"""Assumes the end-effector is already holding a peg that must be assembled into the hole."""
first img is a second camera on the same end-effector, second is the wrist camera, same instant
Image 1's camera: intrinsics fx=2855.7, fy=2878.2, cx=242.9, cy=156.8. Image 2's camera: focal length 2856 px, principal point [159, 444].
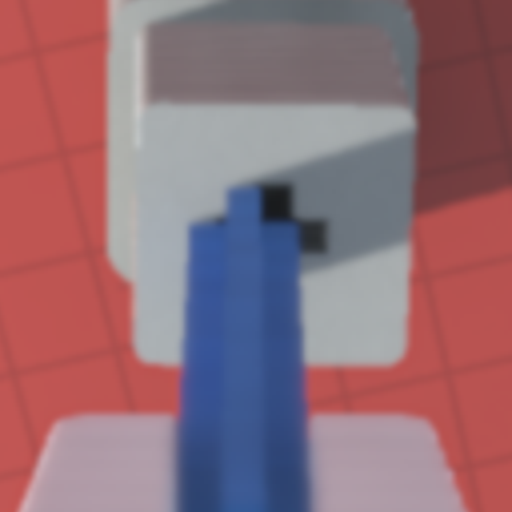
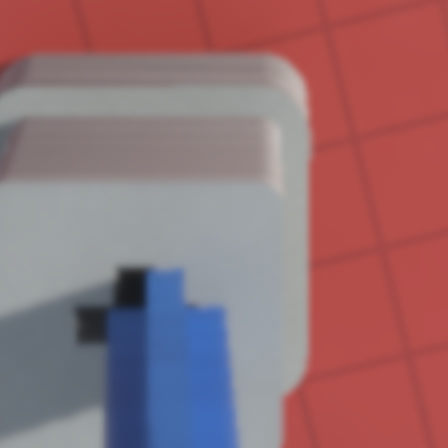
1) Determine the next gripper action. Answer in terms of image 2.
Tilt the peg's rear end 2 degrees left, pivoting on its leading end. Move the peg 2.0 mm left. Then guide it straight in.
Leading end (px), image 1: [243, 239]
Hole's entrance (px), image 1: [273, 236]
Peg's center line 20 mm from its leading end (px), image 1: [243, 356]
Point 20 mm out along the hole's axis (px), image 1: [289, 353]
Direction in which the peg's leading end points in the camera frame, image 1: [0.00, -0.32, 0.95]
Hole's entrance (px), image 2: [135, 325]
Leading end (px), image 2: [167, 325]
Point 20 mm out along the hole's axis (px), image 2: [121, 426]
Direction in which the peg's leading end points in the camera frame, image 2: [-0.01, -0.32, 0.95]
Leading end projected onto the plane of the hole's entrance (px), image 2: [167, 323]
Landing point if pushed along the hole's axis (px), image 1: [243, 238]
